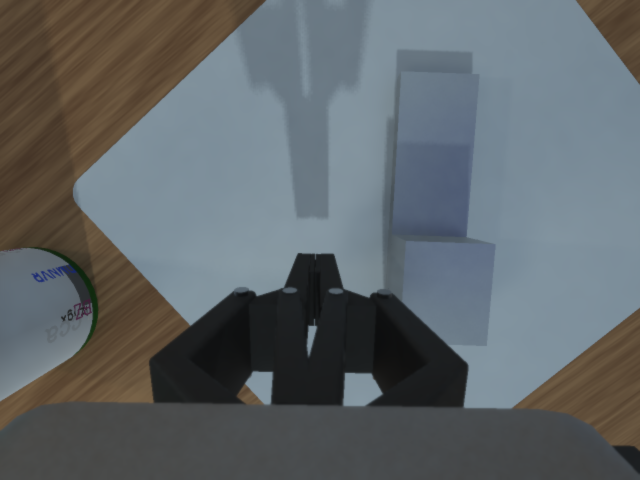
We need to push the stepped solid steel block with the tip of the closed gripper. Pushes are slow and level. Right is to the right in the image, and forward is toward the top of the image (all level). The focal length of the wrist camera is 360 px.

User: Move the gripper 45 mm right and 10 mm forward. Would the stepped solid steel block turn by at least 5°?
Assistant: No

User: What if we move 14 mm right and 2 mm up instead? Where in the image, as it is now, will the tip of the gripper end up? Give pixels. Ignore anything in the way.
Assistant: (346, 278)

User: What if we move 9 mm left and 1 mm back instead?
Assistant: (296, 280)

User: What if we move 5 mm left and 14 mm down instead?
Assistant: (306, 271)
